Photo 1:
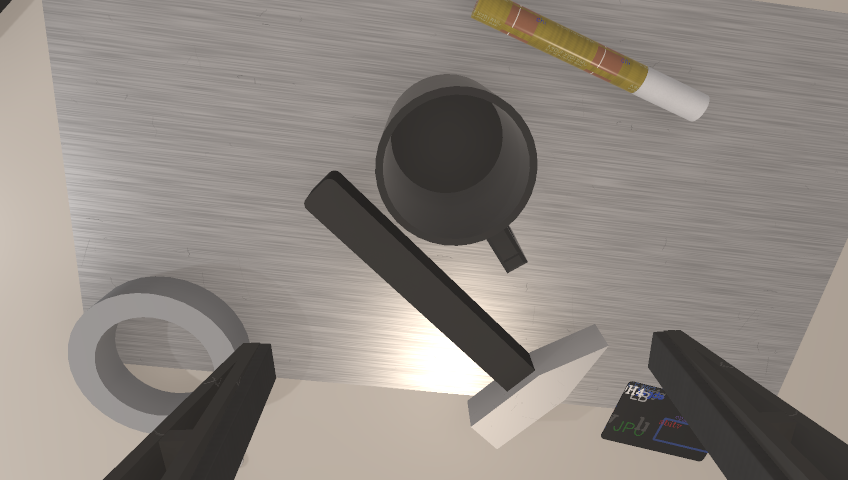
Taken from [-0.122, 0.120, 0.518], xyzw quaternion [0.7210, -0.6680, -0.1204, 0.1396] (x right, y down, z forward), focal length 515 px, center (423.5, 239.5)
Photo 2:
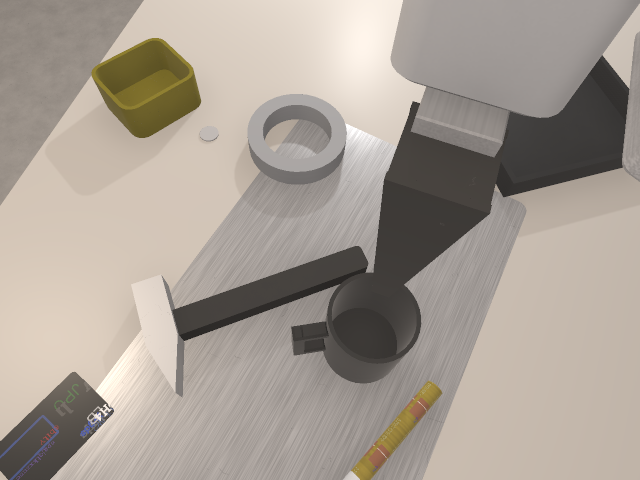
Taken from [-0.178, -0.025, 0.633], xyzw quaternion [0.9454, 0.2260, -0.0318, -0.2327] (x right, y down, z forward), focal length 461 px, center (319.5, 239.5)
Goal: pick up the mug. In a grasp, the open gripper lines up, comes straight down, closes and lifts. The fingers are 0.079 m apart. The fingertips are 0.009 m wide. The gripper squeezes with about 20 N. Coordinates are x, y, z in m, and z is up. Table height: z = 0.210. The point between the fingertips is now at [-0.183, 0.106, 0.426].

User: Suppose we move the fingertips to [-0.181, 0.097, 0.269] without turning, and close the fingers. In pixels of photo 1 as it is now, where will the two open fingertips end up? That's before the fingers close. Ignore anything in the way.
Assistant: [374, 174] and [534, 169]

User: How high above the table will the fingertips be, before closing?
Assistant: 0.059 m

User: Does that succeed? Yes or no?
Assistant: Yes

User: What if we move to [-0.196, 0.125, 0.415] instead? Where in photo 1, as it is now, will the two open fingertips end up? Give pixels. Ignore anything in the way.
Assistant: [208, 377] and [539, 367]

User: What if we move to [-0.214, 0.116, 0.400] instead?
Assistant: [265, 398] and [549, 390]
